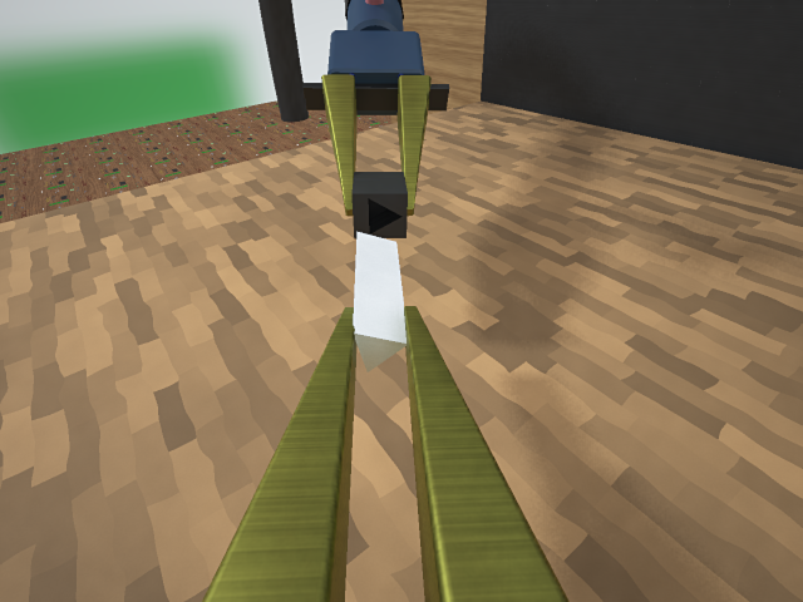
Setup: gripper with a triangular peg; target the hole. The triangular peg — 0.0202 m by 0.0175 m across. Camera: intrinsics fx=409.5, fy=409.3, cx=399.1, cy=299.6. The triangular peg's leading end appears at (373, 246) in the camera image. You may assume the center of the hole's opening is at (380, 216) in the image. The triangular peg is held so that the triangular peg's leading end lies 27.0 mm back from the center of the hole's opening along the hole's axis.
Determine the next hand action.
Turn the triangular peg 13 deg clockwise, as seen from its tail end. Shift the triangular peg 4 mm to the right and 4 mm toward the viewer. Then push it straight in.

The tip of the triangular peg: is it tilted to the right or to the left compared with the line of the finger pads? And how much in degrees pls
Left, 1 deg
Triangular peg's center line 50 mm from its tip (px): (375, 308)
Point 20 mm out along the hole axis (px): (380, 233)
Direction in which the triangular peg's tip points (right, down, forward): [-0.06, -0.60, 0.80]
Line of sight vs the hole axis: 24 deg
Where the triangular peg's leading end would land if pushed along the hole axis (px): (373, 223)
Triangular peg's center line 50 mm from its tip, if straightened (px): (374, 306)
